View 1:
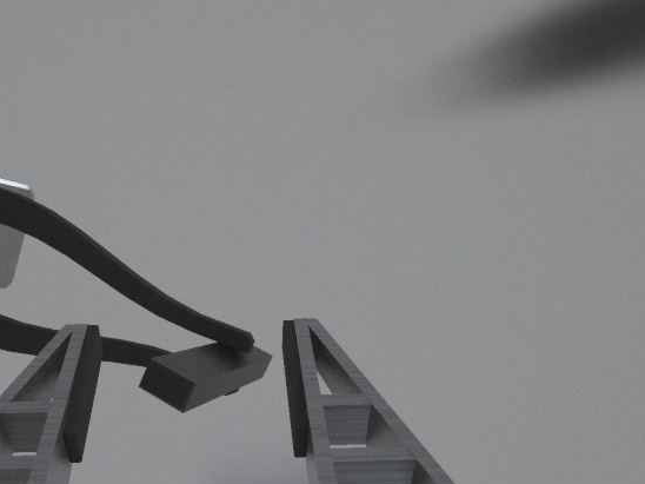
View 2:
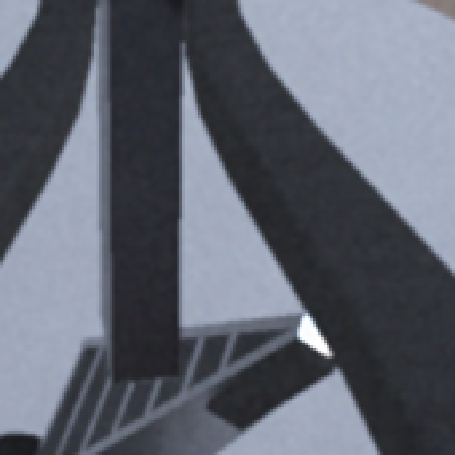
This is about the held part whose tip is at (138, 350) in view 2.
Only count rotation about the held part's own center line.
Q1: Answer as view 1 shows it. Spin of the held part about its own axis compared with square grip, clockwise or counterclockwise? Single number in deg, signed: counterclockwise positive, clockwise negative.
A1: -7
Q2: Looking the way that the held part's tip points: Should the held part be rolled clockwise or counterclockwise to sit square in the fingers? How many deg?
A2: 7° clockwise
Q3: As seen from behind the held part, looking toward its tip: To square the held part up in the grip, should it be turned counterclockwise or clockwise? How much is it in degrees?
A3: 7° clockwise
